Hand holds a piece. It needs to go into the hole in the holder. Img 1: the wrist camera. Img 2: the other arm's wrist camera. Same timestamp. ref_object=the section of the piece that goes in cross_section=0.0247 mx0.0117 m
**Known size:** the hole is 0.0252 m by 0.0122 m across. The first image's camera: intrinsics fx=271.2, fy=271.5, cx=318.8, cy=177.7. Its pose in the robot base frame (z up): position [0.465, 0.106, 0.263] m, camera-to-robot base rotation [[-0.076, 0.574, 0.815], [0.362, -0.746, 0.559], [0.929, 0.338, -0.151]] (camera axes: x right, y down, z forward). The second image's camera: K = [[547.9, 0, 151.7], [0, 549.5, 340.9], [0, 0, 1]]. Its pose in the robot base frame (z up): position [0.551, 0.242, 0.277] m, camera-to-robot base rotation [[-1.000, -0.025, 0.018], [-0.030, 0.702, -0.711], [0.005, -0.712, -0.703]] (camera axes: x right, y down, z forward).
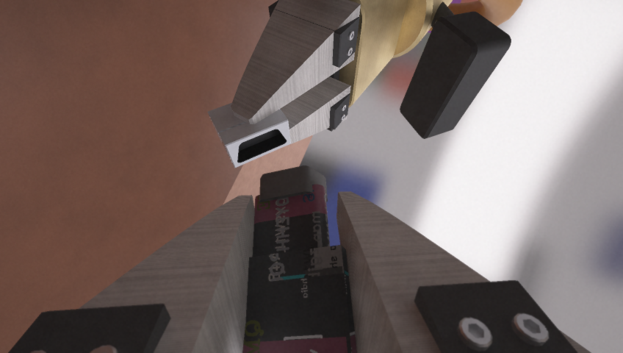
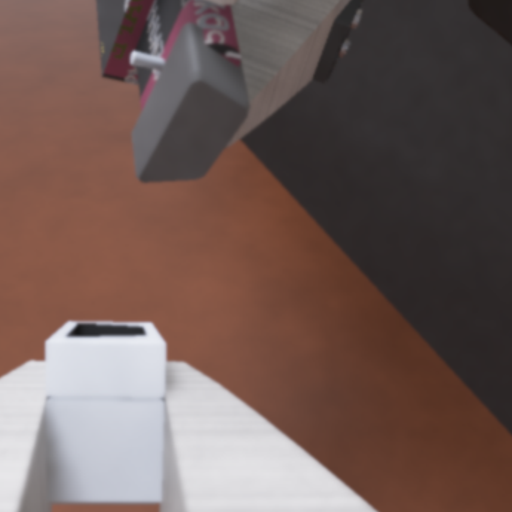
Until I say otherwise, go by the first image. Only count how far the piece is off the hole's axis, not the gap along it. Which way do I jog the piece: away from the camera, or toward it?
away
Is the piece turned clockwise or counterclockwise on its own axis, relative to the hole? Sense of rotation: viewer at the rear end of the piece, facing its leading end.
counterclockwise
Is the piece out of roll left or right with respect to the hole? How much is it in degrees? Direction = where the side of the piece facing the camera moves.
19 degrees left
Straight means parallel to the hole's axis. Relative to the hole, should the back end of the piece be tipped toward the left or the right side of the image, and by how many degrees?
Toward the right side, 27 degrees
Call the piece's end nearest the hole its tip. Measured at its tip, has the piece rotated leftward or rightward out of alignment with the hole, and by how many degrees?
Rightward, 27°
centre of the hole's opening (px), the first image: (261, 144)
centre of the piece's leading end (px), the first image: (289, 176)
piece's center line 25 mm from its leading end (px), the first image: (290, 245)
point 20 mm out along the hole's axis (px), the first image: (280, 176)
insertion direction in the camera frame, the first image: [-0.51, -0.73, 0.46]
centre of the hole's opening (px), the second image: (108, 329)
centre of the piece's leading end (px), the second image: (194, 142)
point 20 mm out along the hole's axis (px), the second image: (110, 205)
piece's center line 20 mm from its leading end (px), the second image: (179, 47)
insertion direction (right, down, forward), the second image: [-0.02, 0.99, 0.12]
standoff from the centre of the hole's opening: 30.2 mm
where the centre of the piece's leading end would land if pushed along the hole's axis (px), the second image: (188, 331)
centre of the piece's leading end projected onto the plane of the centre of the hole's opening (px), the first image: (256, 124)
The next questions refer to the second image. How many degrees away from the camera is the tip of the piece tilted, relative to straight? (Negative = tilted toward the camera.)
-27°
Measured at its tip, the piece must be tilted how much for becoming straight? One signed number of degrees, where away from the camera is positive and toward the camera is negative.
+27°
